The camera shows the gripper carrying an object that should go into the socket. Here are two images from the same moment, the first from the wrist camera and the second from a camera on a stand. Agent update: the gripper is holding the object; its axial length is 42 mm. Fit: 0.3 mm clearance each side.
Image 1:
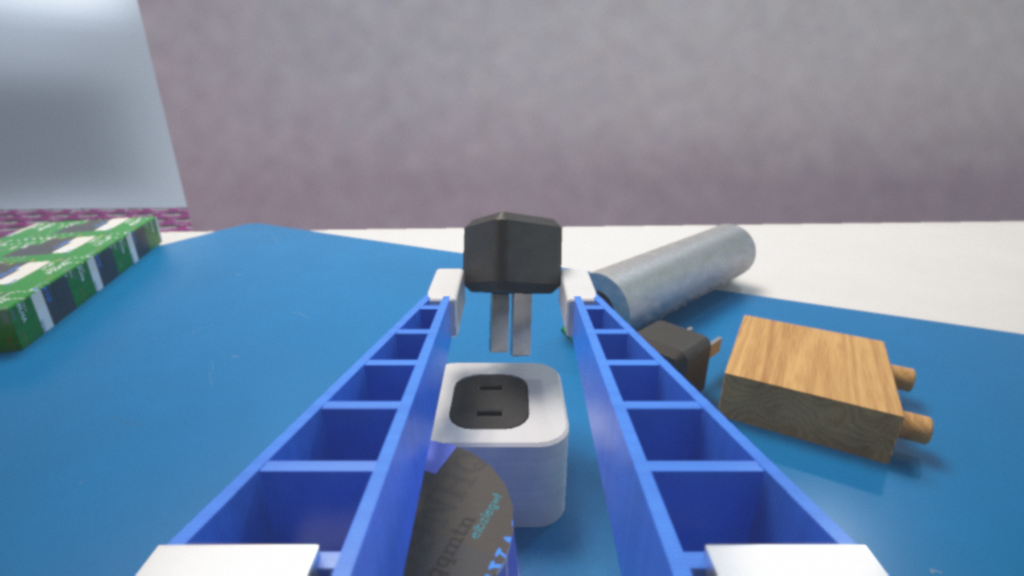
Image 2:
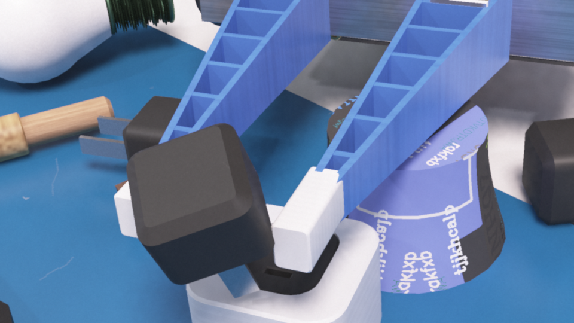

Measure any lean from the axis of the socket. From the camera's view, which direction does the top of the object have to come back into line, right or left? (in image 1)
Left

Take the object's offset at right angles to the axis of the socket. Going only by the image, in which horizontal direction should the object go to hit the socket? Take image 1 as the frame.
Leftward

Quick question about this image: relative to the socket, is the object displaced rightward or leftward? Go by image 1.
It's displaced rightward.

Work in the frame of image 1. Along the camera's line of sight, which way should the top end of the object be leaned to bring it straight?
Toward the camera

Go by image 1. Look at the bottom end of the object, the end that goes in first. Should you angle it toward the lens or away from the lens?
away

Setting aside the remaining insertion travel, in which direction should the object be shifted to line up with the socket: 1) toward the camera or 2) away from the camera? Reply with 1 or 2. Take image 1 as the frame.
1

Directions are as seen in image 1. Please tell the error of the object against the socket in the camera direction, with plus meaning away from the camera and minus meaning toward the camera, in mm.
+14.6 mm
